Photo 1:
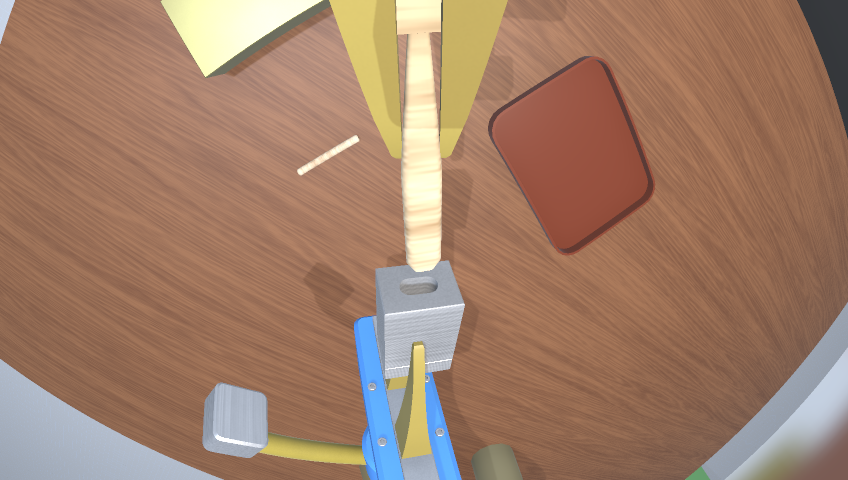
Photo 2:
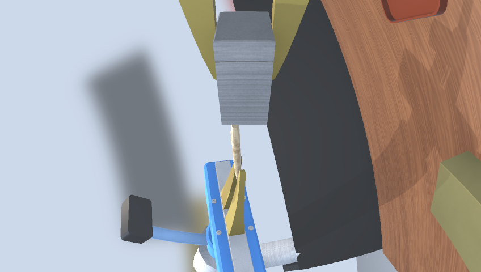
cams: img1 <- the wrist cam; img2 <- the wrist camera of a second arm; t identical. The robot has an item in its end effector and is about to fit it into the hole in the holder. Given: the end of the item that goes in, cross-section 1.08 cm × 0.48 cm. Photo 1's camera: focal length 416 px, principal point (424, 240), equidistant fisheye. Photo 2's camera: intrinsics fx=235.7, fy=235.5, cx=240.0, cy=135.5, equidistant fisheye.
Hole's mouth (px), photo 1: (418, 285)
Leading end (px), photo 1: (423, 267)
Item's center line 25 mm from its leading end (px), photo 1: (422, 204)
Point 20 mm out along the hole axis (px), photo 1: (422, 243)
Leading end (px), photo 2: (234, 123)
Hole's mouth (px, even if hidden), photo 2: (244, 104)
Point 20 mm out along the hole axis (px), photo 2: (244, 129)
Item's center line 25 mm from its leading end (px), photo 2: (236, 151)
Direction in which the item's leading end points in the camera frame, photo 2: [-0.04, -0.67, -0.74]
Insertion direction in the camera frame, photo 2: [-0.01, -0.61, -0.79]
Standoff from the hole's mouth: 14.8 mm
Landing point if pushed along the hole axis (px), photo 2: (233, 105)
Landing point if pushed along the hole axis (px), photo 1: (420, 297)

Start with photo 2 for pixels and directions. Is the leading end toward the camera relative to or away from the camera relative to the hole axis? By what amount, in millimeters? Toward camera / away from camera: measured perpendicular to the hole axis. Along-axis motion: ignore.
0.2 mm toward

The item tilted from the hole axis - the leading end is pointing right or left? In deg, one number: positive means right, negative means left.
-1.3

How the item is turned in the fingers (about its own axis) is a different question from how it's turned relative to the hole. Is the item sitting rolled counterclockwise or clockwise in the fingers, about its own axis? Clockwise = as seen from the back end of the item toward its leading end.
Counterclockwise

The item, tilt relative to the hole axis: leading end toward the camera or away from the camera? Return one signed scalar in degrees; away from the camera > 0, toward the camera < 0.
4.7

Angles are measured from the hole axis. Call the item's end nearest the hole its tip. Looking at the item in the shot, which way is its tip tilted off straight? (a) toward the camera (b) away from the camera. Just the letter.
b
